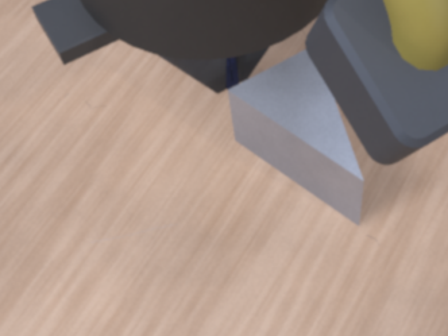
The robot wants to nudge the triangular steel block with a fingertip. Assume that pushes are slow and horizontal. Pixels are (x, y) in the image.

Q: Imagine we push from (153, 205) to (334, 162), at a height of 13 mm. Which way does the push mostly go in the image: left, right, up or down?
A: right

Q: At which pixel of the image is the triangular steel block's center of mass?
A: (301, 128)

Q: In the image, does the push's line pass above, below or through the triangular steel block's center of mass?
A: Below it

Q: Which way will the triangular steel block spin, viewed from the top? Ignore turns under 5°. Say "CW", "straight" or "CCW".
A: CCW
